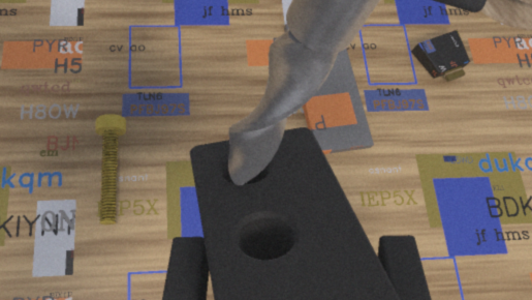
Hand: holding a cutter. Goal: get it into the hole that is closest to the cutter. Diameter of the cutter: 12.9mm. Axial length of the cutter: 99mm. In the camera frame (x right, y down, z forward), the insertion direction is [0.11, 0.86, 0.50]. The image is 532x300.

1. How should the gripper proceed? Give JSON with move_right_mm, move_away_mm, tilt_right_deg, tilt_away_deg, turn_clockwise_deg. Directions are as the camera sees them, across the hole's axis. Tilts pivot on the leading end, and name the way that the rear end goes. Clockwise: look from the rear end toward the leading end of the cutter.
{"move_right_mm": 1.5, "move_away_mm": 3.9, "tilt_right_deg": -18, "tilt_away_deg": 26, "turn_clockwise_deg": 0}
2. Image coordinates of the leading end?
(238, 163)
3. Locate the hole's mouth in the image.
(244, 165)
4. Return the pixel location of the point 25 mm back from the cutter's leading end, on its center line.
(268, 112)
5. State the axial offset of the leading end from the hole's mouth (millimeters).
4.1 mm
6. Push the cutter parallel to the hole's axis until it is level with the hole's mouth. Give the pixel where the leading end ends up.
(240, 175)
